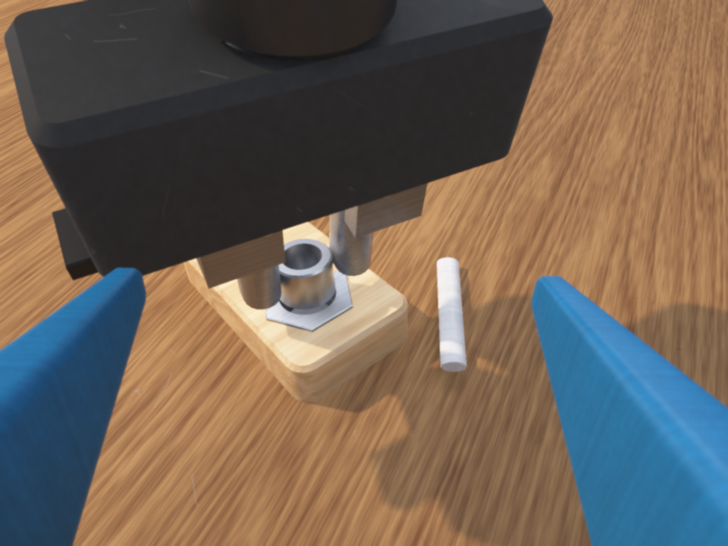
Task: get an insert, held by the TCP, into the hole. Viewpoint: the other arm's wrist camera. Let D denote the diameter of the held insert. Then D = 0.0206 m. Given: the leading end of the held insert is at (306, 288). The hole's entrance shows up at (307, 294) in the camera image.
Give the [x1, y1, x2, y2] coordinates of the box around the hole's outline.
[278, 274, 336, 314]
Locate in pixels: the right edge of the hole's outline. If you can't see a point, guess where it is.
(336, 289)
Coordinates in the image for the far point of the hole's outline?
(304, 275)
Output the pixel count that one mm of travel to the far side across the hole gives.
1.9
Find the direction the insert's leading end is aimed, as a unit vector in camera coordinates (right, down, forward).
[0.05, 0.74, 0.67]
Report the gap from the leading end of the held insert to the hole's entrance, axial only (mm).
2.7
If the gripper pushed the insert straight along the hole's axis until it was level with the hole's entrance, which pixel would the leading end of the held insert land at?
(307, 294)
